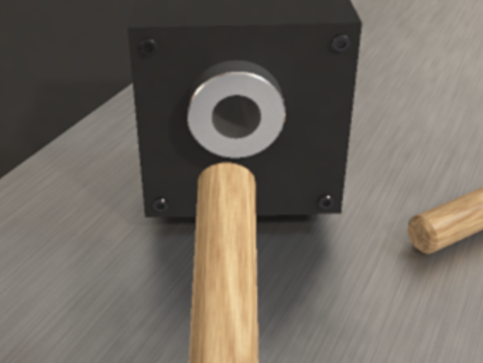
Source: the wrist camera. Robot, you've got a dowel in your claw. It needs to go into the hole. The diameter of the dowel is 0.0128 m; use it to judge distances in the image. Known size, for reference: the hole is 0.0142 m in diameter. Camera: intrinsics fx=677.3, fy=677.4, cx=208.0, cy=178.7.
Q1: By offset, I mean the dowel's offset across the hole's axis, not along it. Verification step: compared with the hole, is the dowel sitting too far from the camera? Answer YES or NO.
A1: NO
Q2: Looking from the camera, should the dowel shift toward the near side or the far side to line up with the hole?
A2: Far side
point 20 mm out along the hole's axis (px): (239, 154)
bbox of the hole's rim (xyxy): [211, 94, 261, 138]
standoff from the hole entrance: 40.5 mm
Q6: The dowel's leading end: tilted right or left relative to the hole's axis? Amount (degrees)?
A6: right, 3°
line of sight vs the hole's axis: 29°
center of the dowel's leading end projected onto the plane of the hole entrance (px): (223, 96)
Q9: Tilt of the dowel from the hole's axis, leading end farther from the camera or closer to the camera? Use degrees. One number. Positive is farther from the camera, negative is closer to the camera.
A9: -14
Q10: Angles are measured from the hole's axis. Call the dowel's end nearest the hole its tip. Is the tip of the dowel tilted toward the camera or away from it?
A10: toward
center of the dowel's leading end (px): (226, 177)
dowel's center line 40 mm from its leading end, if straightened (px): (231, 300)
